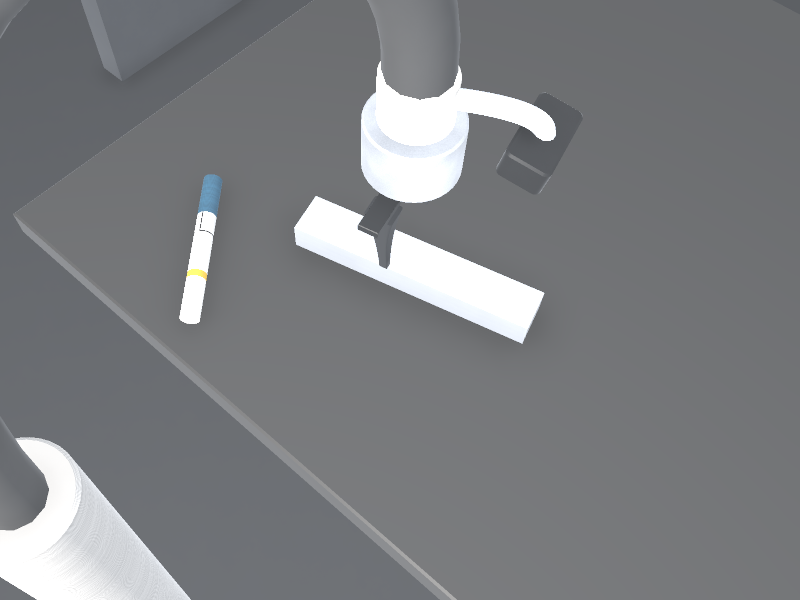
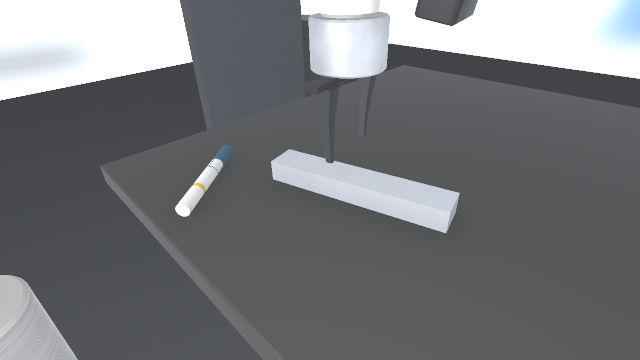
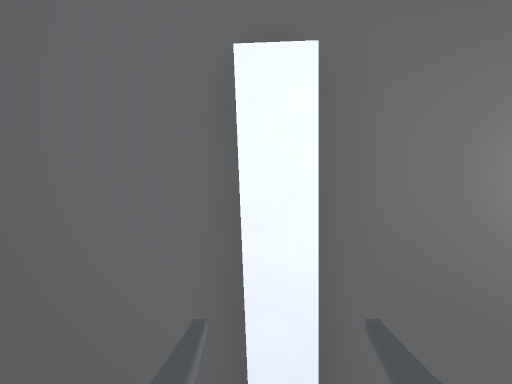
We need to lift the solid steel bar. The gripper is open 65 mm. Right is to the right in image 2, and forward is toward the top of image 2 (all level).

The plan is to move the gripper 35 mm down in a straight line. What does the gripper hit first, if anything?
Nothing
